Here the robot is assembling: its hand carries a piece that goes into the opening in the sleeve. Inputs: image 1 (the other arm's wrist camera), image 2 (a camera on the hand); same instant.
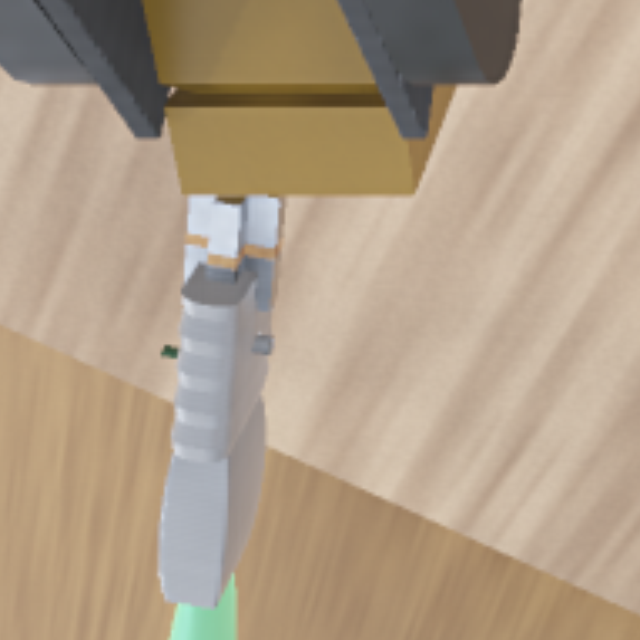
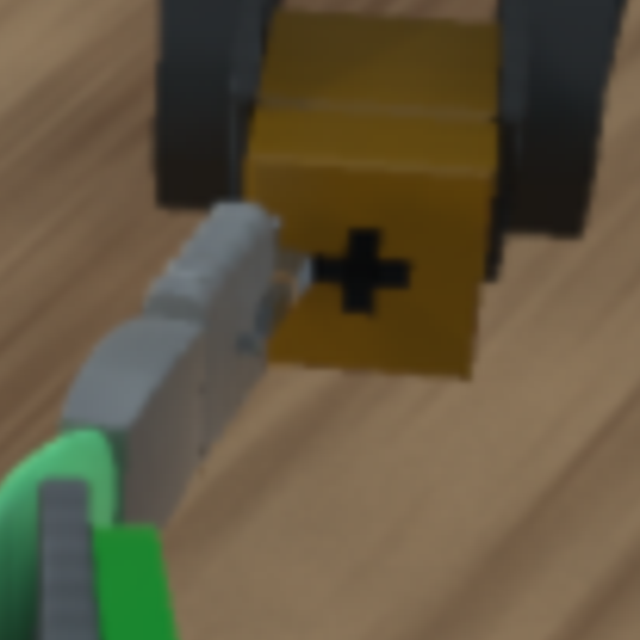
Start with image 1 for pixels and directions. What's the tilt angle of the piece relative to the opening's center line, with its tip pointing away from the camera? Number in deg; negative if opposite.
1
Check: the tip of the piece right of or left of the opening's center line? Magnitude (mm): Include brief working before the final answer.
Tip at (239, 184), opening at (327, 140)
Gap along the axis ≈ 2.5 mm
Pushed straight in, it lands at (233, 153)
Its miss has a component of 95.1 px left
Scale that way ≈ 15.59 px/mm
Offset = 95.1 / 15.59 = 6.1 mm
Final answer: left, 6.1 mm
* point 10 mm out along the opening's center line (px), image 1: (347, 263)
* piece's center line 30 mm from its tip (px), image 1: (209, 542)
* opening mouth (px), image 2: (361, 271)
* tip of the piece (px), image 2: (264, 259)
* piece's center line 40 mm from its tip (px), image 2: (42, 555)
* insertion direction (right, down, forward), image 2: [0.16, -0.57, 0.81]
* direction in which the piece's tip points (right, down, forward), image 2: [0.36, -0.47, 0.81]
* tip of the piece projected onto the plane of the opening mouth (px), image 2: (268, 240)
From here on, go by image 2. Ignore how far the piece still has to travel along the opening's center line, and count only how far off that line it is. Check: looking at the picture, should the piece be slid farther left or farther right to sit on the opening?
Farther right
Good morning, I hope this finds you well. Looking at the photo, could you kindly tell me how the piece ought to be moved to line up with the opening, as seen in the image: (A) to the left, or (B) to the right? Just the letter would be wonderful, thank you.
B
